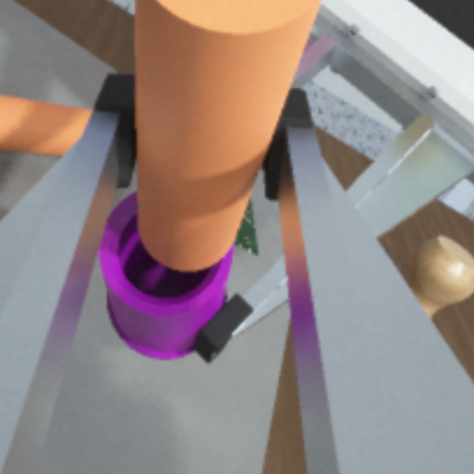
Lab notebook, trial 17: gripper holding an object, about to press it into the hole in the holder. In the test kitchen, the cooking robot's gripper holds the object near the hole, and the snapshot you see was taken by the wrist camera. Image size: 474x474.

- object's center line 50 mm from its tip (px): (201, 141)
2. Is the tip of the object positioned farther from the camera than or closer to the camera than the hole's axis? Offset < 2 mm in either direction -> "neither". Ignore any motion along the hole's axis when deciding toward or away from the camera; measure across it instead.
farther
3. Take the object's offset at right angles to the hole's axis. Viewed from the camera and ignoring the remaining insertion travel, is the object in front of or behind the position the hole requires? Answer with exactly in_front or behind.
behind
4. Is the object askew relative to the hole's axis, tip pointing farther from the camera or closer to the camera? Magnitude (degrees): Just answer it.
farther, 1.3°
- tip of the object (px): (187, 220)
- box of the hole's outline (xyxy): [117, 200, 214, 296]
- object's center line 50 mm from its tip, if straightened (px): (193, 135)
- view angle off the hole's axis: 16.2°
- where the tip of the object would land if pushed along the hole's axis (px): (187, 233)
